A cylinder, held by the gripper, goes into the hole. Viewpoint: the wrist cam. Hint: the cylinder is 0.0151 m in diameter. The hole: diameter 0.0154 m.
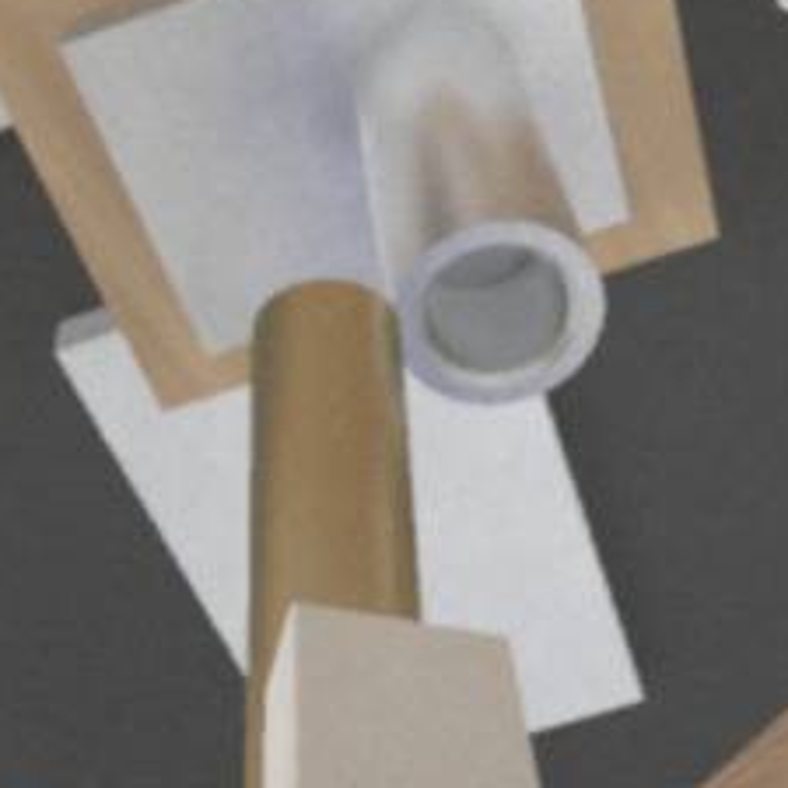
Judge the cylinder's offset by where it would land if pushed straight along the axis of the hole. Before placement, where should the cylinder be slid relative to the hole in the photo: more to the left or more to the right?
It should be slid more to the right.
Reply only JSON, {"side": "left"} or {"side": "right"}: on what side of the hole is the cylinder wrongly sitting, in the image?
{"side": "left"}
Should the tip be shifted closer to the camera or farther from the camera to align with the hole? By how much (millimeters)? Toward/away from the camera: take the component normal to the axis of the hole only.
5.5 mm farther
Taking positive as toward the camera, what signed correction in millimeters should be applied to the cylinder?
-5.5 mm
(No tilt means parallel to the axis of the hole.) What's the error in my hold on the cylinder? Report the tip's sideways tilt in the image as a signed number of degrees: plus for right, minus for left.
4°
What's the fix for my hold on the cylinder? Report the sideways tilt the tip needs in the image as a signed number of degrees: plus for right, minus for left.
-4°
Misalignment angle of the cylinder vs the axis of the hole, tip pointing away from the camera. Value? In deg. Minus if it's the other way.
-11
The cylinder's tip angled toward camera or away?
toward
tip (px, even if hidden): (326, 326)
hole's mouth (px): (498, 317)
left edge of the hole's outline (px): (425, 331)
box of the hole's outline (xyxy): [425, 252, 571, 379]
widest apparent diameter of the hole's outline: 148 px
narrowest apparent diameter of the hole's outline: 124 px
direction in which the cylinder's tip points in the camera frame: [-0.04, -0.80, 0.60]
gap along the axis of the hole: 4.0 mm
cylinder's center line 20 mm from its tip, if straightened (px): (338, 445)
